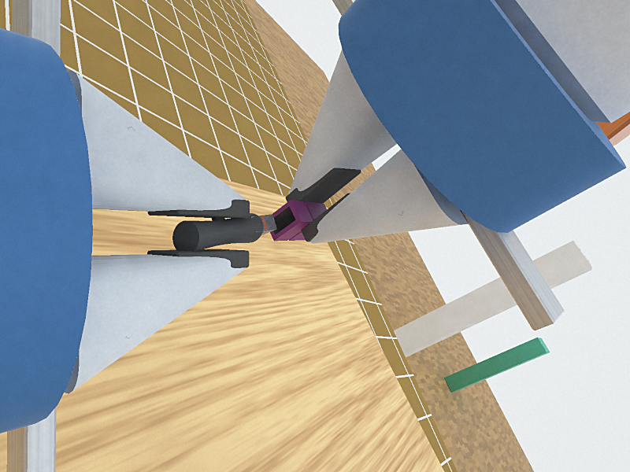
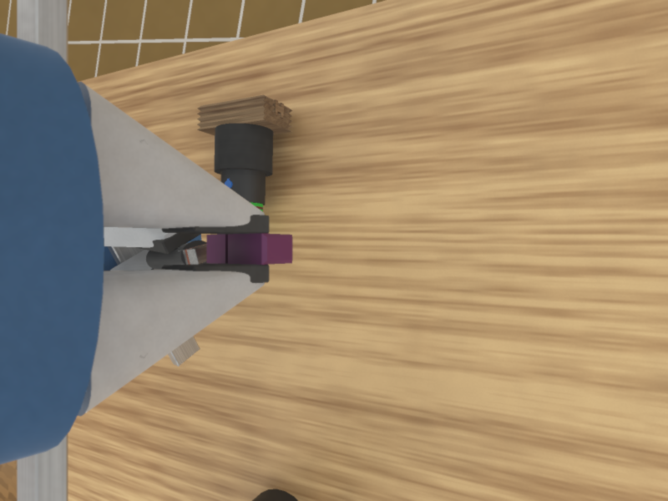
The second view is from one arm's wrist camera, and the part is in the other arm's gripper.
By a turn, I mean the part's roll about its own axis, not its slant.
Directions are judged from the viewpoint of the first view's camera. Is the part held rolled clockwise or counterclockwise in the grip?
Counterclockwise
